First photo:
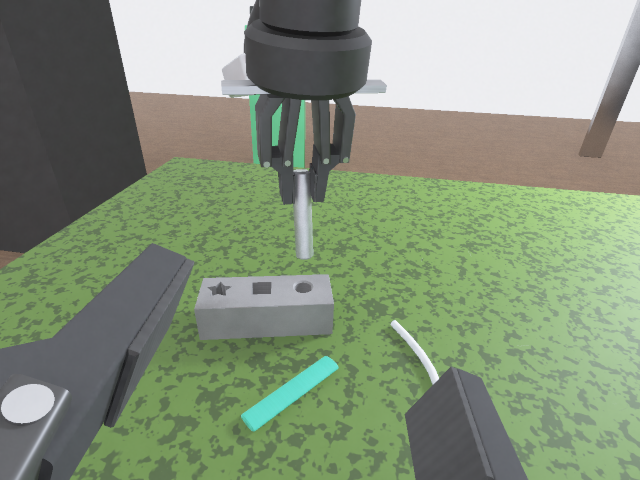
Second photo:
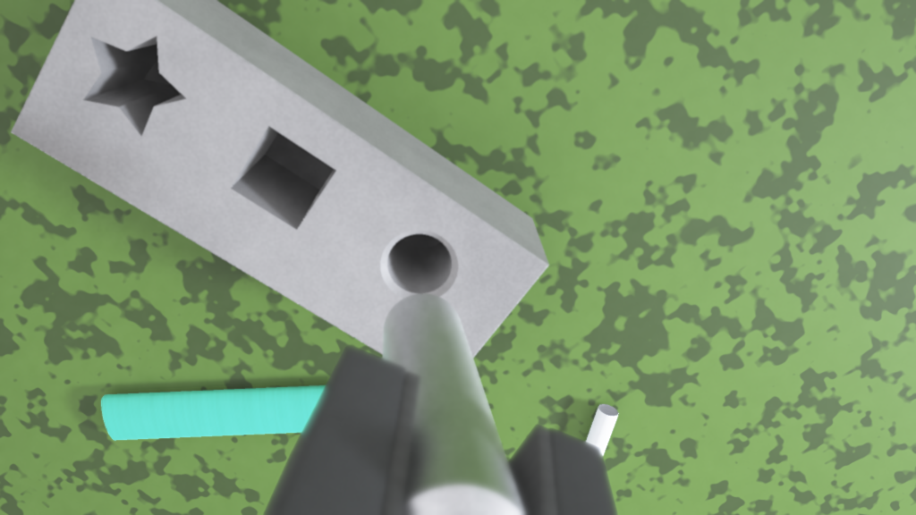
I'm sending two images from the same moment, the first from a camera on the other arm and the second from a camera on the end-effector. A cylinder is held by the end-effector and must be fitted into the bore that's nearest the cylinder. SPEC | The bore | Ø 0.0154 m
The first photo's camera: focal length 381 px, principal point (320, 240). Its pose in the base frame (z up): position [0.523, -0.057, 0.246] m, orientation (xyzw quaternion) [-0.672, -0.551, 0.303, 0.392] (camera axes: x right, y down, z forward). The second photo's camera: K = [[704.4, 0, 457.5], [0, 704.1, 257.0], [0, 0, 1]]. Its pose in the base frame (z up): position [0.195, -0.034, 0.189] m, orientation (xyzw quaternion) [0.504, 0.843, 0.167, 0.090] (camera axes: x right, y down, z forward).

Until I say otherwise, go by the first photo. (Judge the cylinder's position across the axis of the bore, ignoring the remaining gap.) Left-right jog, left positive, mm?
1.4 mm
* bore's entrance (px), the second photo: (419, 266)
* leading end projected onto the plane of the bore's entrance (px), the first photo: (304, 286)

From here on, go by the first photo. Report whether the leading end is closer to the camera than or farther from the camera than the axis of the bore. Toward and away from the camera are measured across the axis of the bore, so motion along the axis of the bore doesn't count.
farther

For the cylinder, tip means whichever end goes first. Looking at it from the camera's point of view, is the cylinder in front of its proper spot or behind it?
behind
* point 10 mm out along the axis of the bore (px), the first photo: (303, 277)
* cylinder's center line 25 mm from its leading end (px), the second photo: (429, 375)

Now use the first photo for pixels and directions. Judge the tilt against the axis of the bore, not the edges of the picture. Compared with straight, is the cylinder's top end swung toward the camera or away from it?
The top end is swung away from the camera.

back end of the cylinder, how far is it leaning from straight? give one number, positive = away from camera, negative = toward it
+11°
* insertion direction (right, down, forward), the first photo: [-0.03, 0.86, 0.51]
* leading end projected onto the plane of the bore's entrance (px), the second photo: (426, 267)
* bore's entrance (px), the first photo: (303, 286)
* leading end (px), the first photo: (304, 257)
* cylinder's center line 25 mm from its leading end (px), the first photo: (303, 229)
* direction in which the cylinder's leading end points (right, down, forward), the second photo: [-0.09, -0.20, 0.97]
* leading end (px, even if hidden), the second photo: (422, 328)

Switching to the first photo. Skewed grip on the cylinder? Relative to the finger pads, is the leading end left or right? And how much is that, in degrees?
1 deg right
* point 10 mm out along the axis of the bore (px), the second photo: (417, 283)
